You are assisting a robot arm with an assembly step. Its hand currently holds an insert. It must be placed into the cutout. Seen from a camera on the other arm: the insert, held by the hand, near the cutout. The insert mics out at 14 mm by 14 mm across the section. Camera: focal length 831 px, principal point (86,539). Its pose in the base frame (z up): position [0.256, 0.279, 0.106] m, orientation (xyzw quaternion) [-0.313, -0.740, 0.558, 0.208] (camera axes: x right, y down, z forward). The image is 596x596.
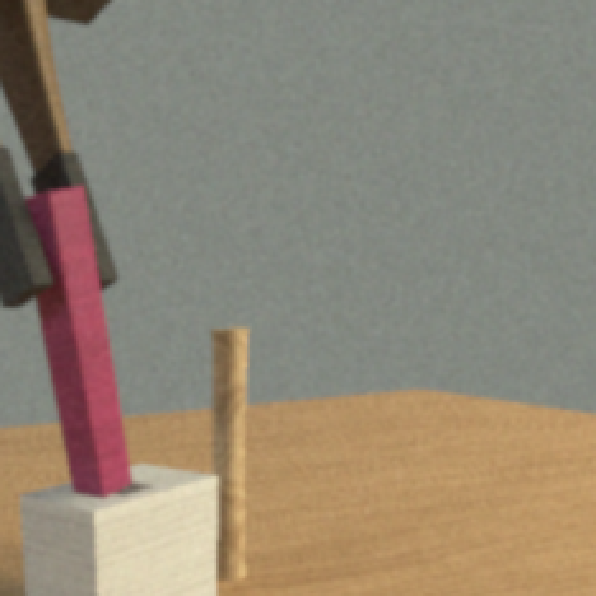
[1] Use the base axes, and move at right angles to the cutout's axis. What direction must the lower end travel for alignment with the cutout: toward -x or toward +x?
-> -x
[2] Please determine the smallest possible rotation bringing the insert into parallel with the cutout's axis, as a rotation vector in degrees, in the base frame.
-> [0, -11, 0]
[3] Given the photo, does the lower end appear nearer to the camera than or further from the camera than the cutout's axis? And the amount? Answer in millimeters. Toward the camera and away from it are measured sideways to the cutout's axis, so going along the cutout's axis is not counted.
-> Unclear from this view: probably between 8.0 mm nearer and 6.0 mm further. A closer look or another angle would help.
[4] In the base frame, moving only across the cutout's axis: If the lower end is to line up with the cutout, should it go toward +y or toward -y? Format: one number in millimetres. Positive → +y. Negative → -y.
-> 0.7
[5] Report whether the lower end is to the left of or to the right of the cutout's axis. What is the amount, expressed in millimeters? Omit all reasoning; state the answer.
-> 6.0 mm left
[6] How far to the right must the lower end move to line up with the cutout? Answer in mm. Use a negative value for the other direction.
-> 6.0
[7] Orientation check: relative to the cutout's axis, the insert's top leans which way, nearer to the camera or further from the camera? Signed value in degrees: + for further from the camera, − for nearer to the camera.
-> -7
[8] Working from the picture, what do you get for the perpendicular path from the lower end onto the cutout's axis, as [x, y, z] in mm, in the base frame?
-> [-7.9, 0.7, 0.0]
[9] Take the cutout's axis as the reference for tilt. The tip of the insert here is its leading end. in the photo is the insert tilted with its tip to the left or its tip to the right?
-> right
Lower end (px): (102,487)
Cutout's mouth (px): (122,487)
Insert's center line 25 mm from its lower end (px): (88,409)
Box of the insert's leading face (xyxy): [71, 476, 134, 499]
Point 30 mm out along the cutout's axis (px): (119,390)
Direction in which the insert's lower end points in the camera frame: [0.18, 0.90, 0.40]
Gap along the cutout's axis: 1.4 mm
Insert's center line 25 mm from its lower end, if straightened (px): (100,405)
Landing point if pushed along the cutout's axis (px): (103,492)
